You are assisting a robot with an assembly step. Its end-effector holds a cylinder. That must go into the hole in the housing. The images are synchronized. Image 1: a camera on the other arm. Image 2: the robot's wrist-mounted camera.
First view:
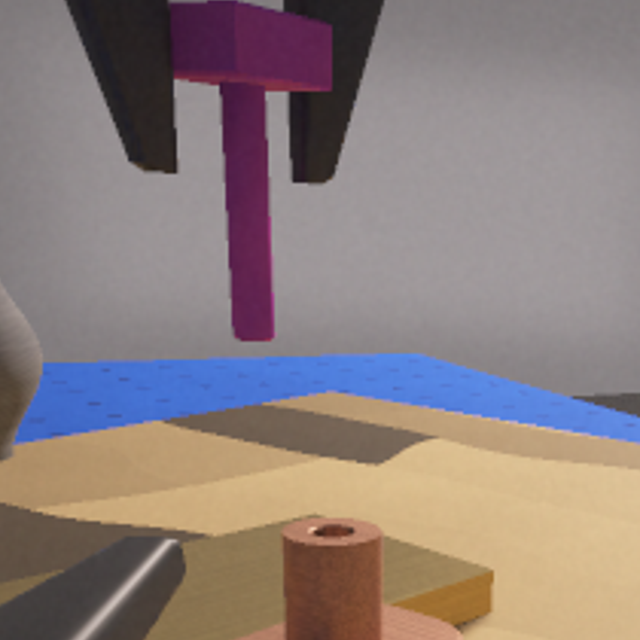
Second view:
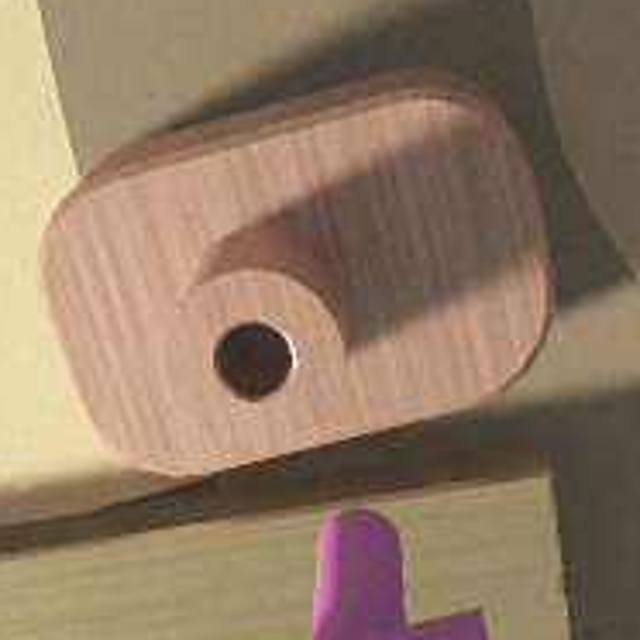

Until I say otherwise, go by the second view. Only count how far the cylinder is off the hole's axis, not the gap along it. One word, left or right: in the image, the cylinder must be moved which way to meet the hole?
left

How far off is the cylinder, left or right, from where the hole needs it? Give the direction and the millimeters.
9.5 mm right

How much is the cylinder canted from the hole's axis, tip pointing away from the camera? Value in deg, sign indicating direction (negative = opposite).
0

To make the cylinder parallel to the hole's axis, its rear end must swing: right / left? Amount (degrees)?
0 deg

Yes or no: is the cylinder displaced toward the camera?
No

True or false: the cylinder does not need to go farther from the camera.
True
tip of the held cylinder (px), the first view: (254, 339)
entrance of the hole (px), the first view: (332, 530)
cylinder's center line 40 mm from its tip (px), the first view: (239, 26)
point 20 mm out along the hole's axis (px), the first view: (329, 401)
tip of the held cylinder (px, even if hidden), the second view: (359, 544)
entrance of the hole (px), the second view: (254, 361)
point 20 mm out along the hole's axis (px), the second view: (238, 434)
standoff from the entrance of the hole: 2.87 cm
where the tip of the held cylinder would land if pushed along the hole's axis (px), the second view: (361, 421)
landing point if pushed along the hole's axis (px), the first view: (262, 531)
